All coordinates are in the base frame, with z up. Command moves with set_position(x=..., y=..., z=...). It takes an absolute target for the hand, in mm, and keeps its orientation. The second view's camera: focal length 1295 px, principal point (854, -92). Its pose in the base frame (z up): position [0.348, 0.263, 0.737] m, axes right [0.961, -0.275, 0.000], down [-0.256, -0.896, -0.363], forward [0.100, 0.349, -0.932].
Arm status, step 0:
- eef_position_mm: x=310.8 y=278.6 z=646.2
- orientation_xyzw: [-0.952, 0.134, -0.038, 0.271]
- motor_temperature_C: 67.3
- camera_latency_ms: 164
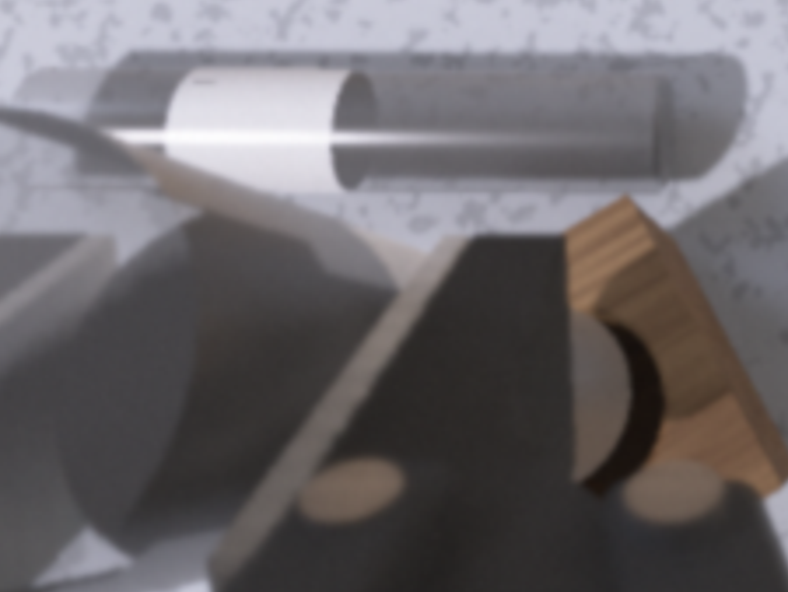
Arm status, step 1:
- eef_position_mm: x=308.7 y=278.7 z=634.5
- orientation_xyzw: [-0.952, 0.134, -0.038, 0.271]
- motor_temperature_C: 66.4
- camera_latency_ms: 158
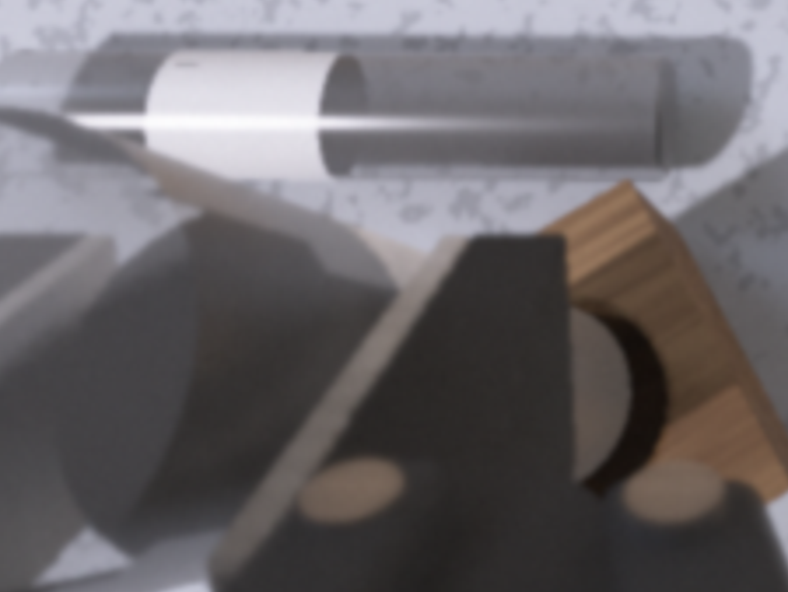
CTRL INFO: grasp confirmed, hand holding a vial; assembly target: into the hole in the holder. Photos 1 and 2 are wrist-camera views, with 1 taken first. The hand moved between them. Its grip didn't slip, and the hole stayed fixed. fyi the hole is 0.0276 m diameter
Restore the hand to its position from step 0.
set_position(x=310.8, y=278.6, z=646.2)
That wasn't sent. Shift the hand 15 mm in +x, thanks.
set_position(x=323.7, y=278.7, z=634.5)
